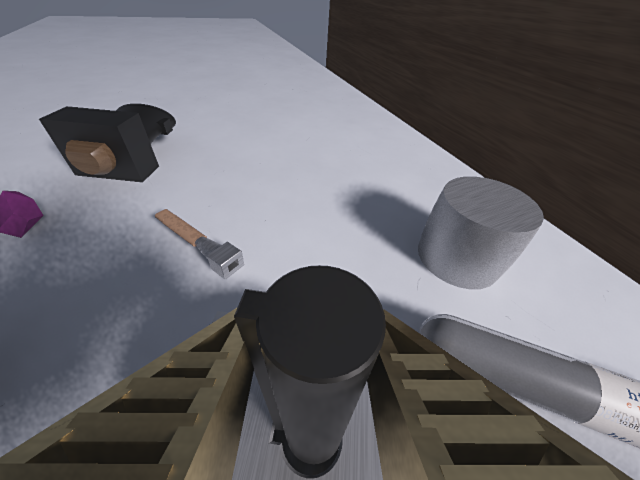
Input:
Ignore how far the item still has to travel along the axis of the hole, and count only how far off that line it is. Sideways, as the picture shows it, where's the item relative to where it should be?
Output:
Too far right
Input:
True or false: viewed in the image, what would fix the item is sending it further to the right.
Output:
False
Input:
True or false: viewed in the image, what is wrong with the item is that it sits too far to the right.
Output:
True
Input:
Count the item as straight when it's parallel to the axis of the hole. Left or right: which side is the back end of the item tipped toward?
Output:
Left
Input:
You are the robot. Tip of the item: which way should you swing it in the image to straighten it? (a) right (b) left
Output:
b
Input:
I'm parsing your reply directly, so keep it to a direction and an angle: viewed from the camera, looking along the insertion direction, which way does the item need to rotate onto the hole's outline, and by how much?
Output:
counterclockwise 2°
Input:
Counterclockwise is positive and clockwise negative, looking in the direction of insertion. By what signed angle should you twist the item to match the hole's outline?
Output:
+2°
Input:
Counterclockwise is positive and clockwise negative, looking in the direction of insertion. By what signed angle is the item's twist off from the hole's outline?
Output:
-2°
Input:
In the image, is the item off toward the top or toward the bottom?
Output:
Top
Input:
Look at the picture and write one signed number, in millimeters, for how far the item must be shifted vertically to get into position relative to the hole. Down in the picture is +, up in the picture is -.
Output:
+2 mm
